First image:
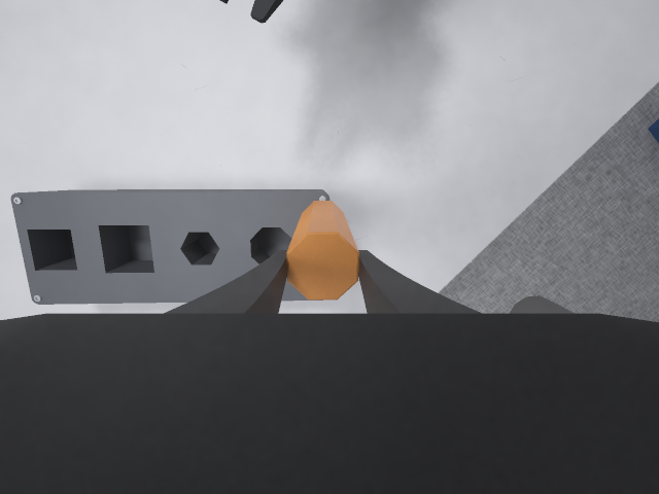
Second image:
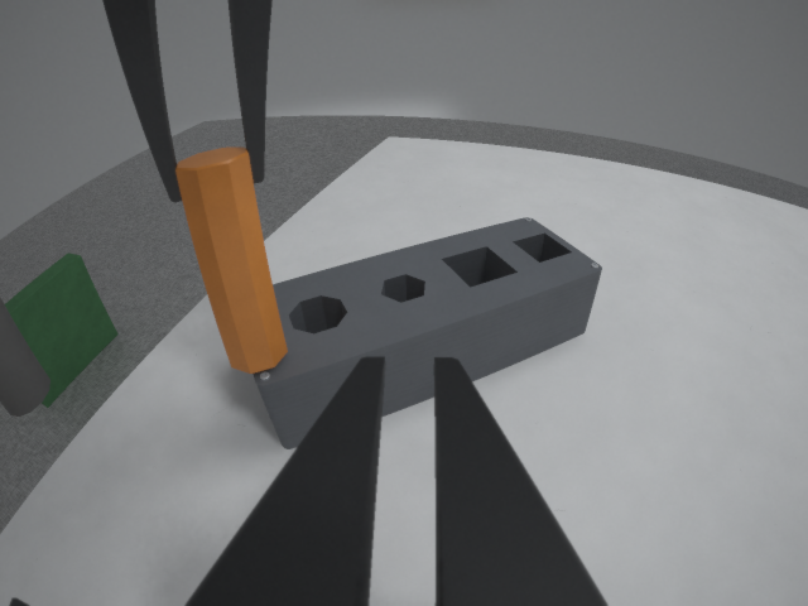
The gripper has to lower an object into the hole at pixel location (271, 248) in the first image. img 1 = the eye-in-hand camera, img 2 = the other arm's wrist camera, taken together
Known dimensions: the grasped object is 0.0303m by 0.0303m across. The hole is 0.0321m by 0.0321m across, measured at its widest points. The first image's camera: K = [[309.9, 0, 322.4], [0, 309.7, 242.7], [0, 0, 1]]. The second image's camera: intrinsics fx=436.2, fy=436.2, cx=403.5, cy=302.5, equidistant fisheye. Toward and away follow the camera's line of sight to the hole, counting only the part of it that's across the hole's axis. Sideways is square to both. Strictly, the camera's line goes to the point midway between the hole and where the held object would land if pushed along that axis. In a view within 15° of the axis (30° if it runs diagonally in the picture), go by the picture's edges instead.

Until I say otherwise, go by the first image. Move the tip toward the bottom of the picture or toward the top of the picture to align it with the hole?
Down
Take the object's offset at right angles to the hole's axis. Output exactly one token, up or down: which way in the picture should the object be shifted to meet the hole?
down
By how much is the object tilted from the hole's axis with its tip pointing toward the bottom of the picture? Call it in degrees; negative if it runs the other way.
-3
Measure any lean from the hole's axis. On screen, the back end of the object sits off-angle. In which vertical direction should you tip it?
Up
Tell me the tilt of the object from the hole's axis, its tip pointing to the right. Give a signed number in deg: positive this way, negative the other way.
2
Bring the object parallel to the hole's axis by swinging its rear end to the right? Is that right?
Yes
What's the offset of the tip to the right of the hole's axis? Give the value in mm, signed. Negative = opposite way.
38.6
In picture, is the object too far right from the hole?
Yes
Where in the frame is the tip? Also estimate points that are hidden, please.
[322, 220]
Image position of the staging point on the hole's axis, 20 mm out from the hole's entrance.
[268, 254]
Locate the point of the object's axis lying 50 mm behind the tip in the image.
[322, 237]
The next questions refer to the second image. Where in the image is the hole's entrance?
[317, 313]
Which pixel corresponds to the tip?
[258, 353]
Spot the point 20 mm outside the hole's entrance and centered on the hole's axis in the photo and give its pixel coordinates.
[312, 285]
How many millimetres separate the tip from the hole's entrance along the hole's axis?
2.8 mm
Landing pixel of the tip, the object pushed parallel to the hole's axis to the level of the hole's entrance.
[259, 357]
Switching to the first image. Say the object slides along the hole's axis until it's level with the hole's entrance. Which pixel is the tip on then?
[322, 220]
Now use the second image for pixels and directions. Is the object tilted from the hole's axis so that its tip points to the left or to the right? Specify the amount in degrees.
Left, 2°
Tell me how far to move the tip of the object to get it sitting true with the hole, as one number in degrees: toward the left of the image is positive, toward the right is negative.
-2°
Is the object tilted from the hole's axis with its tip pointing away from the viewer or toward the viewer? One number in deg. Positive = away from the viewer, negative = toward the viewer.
-3
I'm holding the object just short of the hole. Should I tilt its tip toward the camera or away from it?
Away from the camera.
